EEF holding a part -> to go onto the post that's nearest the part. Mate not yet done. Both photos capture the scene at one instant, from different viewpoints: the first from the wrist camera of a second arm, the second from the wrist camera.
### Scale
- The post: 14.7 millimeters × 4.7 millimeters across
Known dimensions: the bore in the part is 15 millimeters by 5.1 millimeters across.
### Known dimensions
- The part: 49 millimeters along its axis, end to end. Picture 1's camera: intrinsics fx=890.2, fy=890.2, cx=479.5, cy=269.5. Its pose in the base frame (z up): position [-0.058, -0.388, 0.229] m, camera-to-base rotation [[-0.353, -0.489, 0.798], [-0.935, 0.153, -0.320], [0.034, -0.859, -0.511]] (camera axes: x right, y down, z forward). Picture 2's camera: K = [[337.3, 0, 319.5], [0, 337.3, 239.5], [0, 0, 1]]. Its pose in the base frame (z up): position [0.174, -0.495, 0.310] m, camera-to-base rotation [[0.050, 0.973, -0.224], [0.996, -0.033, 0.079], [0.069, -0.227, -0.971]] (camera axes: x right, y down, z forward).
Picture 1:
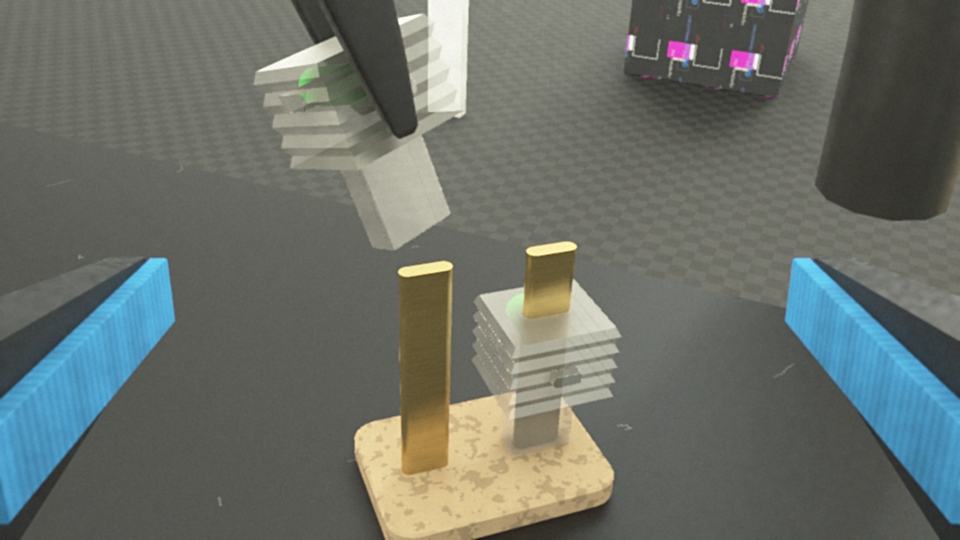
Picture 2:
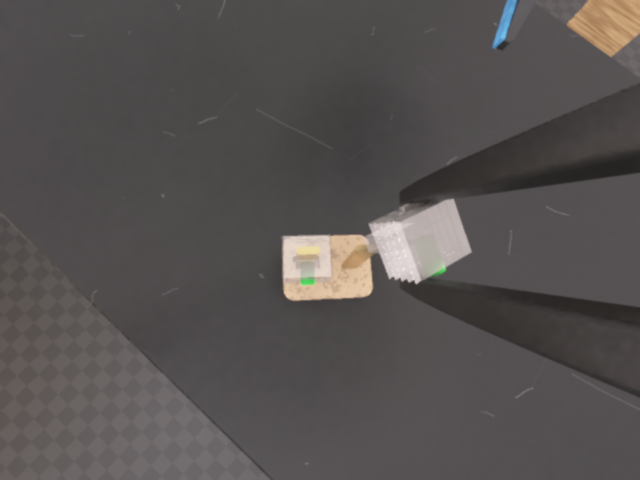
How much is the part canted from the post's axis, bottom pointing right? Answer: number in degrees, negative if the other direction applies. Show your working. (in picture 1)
Bottom at [412, 231]
30 mm back along its center line: [368, 119]
If it were straight, that would be at [411, 118]
The difference has a component of 43.3 px left
At about 4.25 px/mm, that's 43.3 / 4.25 = 10.2 mm
Its top leans asin(10.2 / 30) = 20° that way, so its bottom points right
So: 20

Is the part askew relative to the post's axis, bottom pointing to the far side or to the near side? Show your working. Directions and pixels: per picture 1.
If it were straight, the part would be seen about 62° from end-on
It's seen about 71° from end-on
Its top leans 71 - 62 = 9° to the far side, so its bottom points to the near side
So: near side

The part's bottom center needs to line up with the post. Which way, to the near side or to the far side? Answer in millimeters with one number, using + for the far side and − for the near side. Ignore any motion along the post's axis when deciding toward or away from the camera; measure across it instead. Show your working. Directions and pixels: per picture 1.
Picture 1: bottom at [412, 231], post at [425, 268]
Picture 2: bottom at [379, 238], post at [367, 248]
Let g be the gap along the axis, d the offset away from picture 1's camera, and s the offset to the right in picture 1
s ≈ -3.5 mm
In picture 1 it looks 9.5 mm out along the axis: 0.86 g + 0.51 d = 9.5
In picture 2 it looks 8.9 mm out along the axis: 0.29 g - 0.82 d - 0.5 s = 8.9
Solving: g = 13.4 mm, d = -4.0 mm
So: 4.0

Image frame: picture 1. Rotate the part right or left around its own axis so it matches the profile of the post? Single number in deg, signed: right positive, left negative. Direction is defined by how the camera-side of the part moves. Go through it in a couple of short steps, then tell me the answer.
Across its bottom, its midline runs from [382, 249] to [440, 213]
Matched to the post, that would run from [376, 246] to [447, 215]
So it's rolled about 23° right
So: -23

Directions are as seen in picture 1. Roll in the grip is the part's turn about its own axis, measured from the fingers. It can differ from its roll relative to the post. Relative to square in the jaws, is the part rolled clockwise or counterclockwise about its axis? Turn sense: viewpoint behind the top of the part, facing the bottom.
counterclockwise
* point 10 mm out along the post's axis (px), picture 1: [425, 235]
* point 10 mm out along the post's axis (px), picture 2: [371, 244]
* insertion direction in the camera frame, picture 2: [-0.07, 0.23, 0.97]
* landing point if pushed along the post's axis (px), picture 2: [374, 243]
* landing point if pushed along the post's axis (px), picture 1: [412, 276]
